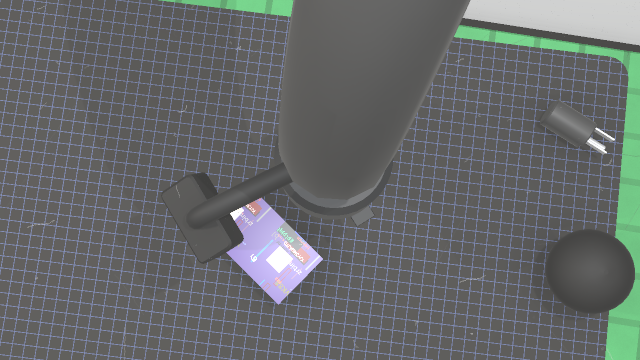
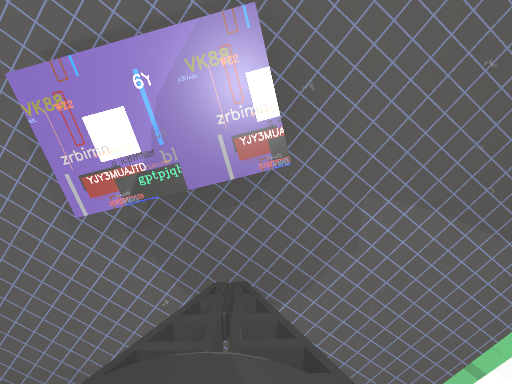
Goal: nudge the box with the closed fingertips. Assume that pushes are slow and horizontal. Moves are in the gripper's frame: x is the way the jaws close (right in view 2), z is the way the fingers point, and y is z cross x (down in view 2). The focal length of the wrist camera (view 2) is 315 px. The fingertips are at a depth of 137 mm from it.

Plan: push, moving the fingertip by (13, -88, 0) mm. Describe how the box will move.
It slides, and turns counterclockwise by about 40° (seen from above).
